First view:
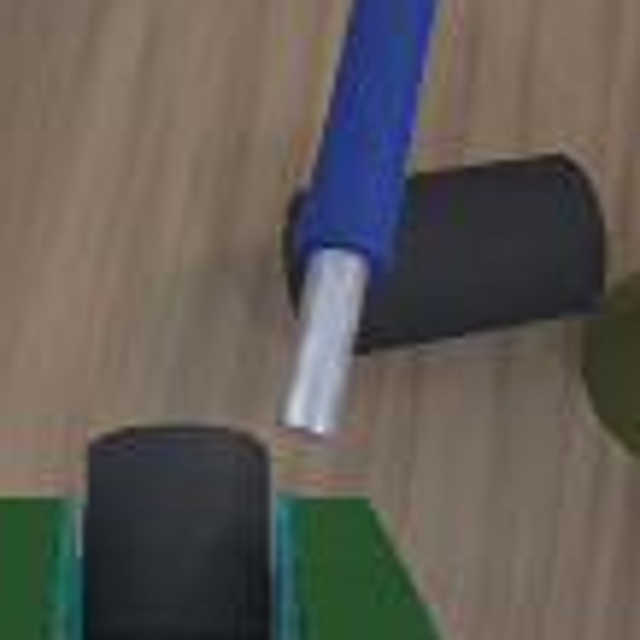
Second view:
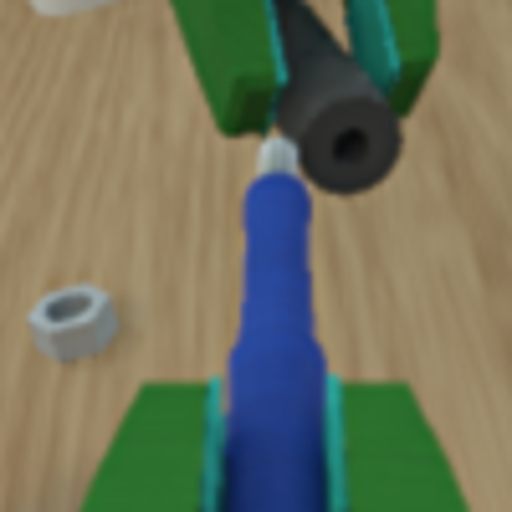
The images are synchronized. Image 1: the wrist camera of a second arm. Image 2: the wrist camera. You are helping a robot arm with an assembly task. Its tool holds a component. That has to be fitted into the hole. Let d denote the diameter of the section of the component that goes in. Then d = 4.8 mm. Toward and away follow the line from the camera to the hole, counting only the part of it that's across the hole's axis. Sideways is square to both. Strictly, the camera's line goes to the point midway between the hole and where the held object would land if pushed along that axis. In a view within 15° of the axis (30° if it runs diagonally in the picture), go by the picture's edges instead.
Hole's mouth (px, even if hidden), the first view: [176, 447]
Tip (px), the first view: [303, 434]
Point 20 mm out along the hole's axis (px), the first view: [177, 208]
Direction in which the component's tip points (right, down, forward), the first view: [-0.23, 0.93, -0.29]
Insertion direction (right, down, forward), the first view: [0.00, 0.94, -0.33]
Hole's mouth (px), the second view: [351, 147]
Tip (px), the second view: [278, 155]
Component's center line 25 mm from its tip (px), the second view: [277, 241]
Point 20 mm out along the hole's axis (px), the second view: [396, 215]
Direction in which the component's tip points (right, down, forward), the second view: [-0.02, -0.43, 0.90]
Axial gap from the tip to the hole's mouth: 1.0 mm
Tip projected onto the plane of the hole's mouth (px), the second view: [276, 152]
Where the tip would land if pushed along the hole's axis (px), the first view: [303, 446]
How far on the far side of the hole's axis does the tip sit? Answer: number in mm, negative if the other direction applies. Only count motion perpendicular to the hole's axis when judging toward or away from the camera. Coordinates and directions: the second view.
-5.0
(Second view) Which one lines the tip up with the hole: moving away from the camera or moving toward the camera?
Away
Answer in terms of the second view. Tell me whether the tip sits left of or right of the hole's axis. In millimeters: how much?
Left, 8.5 mm
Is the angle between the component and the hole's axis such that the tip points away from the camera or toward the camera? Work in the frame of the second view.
Away
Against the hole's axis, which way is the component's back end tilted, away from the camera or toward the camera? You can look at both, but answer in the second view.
Toward
